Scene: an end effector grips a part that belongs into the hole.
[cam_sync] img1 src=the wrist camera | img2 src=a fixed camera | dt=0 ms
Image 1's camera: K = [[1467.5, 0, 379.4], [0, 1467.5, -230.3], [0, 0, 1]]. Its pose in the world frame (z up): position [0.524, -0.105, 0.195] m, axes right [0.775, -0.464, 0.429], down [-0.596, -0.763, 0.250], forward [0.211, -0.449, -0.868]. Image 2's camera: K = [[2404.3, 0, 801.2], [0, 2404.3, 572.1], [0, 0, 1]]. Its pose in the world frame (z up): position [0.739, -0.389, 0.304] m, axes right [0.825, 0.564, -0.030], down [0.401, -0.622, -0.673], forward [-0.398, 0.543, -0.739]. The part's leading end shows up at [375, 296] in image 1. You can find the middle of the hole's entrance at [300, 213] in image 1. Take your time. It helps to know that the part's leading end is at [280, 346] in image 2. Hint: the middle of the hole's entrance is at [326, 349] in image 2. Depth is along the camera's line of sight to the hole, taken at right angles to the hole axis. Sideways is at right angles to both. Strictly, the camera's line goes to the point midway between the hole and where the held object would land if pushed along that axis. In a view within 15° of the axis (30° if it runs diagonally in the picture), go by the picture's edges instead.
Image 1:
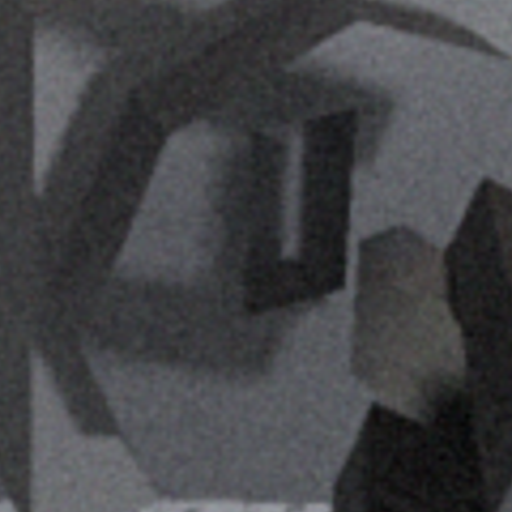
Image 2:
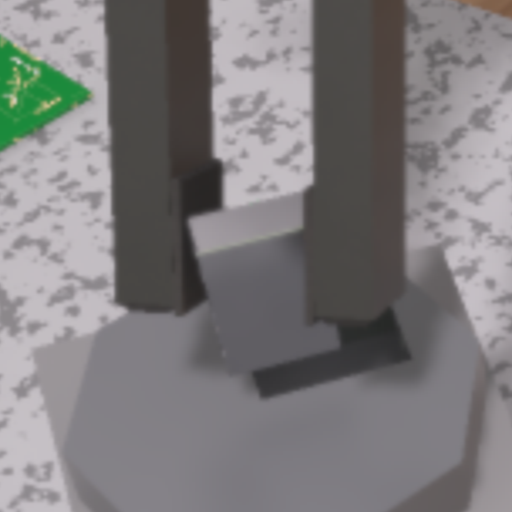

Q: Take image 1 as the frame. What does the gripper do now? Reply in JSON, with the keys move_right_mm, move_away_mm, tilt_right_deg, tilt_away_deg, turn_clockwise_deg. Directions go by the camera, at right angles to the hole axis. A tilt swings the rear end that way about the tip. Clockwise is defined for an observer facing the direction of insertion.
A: {"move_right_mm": 0.3, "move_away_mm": -8.5, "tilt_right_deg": -8, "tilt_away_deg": -6, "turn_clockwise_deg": 0}
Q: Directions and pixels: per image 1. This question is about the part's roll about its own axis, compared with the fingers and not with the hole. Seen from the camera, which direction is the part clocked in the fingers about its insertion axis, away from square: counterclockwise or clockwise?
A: counterclockwise
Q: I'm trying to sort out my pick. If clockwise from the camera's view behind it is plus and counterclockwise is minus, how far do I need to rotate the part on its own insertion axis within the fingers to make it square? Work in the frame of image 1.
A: 25°
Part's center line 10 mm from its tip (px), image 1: [436, 343]
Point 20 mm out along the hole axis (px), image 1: [392, 311]
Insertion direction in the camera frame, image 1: [-0.51, -0.24, 0.83]
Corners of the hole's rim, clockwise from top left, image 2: [241, 340], [390, 301], [412, 359], [260, 400]
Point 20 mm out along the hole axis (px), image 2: [305, 255]
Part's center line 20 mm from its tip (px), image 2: [261, 265]
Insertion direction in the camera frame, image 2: [0.00, 0.61, 0.79]
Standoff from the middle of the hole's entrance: 8.6 mm
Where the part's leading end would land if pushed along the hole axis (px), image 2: [290, 385]
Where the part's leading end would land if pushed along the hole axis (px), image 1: [337, 256]
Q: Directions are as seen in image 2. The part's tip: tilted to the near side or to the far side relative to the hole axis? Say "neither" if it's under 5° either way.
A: Far side
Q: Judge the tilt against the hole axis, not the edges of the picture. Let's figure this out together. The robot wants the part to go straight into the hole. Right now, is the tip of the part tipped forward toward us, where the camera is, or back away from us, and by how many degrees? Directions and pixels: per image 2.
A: Back away from us, 10 degrees.
